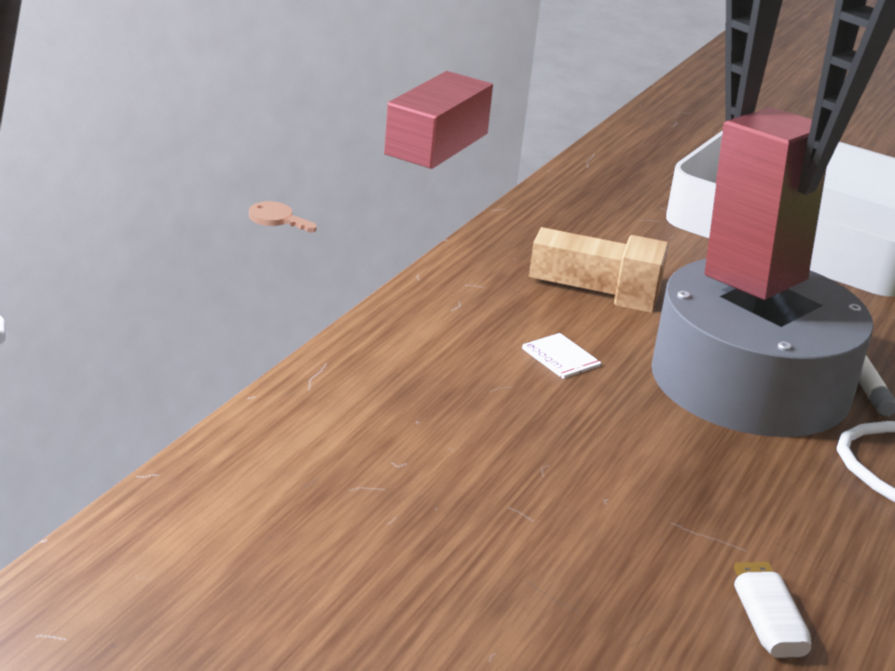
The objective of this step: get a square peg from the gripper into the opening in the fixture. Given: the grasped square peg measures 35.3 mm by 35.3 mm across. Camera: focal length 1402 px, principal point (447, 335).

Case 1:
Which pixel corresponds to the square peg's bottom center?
(756, 278)
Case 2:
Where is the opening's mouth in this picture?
(771, 301)
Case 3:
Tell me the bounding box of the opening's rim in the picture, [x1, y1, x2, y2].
[718, 276, 823, 327]
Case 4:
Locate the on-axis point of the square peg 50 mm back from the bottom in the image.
(770, 181)
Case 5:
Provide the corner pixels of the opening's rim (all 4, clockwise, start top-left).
(718, 296), (761, 276), (823, 305), (781, 327)
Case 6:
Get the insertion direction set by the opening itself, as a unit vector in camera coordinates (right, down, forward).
[-0.09, 0.86, 0.51]
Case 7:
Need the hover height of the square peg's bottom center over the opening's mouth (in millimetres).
8.7 mm
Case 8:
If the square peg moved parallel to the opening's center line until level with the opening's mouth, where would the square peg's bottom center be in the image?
(752, 294)
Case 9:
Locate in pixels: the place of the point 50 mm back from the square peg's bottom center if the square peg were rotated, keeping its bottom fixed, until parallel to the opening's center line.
(777, 184)
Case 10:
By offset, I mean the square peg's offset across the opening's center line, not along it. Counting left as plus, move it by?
-9.3 mm
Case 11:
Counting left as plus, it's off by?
9.3 mm
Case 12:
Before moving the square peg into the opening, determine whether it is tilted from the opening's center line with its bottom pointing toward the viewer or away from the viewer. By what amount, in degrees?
toward, 2°
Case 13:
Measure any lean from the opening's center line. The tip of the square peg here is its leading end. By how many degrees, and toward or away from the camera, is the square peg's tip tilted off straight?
2 degrees, toward the camera.
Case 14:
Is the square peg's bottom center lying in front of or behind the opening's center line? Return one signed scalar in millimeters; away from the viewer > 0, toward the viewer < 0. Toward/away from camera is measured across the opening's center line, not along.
2.3
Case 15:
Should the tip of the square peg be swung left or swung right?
It should be swung left.
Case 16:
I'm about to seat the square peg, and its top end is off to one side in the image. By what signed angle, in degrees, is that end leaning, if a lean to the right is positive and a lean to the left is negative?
-4°
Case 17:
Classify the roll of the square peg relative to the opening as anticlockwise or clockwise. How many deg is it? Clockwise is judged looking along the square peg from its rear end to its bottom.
clockwise, 2°
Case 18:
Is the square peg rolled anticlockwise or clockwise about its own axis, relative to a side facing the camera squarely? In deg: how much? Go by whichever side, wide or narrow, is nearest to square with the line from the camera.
clockwise, 33°
